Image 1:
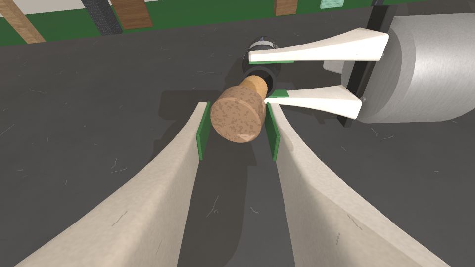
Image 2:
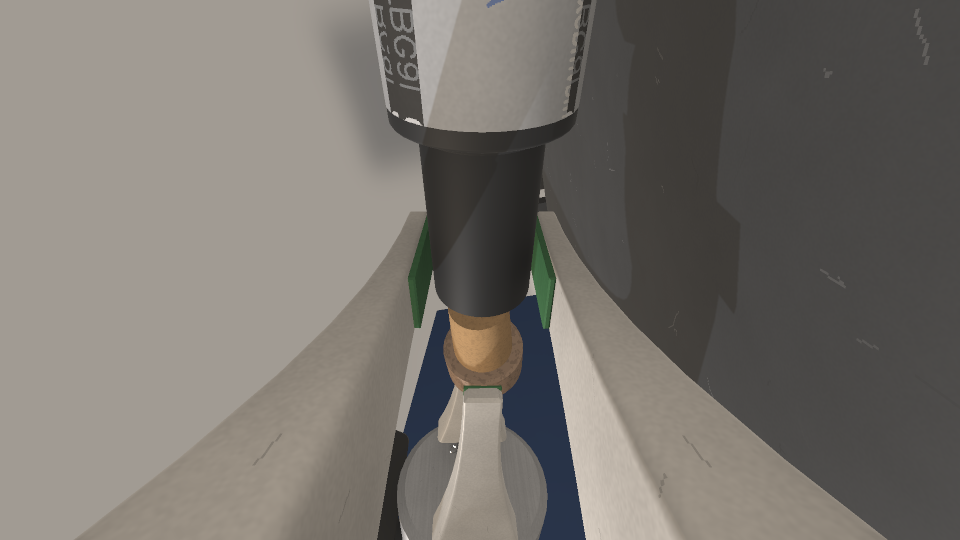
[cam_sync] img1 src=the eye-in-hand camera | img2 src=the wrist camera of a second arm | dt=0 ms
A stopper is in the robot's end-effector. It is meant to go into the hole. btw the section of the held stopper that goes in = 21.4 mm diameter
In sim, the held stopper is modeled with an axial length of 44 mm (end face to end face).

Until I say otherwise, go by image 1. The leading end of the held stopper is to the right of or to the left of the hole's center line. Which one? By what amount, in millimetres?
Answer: Left, 3 mm
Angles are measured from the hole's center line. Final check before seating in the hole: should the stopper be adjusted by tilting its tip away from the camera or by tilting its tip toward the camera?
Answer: It should be adjusted by tilting its tip 5° away from the camera.
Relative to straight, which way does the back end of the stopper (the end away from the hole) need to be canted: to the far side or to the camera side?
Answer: Camera side
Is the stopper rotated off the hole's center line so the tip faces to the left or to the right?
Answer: Right
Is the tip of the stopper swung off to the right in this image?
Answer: Yes.
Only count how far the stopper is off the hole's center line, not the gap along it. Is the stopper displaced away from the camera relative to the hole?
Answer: No
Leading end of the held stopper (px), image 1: [254, 88]
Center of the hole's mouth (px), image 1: [258, 84]
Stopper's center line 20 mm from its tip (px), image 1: [246, 101]
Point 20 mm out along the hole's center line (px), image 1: [257, 94]
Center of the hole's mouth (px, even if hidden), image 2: [481, 282]
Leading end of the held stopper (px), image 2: [478, 303]
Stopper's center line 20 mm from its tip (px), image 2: [481, 334]
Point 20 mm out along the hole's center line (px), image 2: [481, 327]
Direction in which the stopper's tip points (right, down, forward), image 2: [-0.06, -0.62, -0.78]
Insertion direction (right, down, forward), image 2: [0.00, -0.76, -0.66]
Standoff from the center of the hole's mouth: 11 mm
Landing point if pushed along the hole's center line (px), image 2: [477, 276]
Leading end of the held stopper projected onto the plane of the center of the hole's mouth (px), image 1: [255, 82]
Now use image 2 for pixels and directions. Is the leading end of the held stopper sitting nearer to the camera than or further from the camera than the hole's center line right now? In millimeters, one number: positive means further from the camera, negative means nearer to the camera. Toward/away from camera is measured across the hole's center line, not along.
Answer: 2
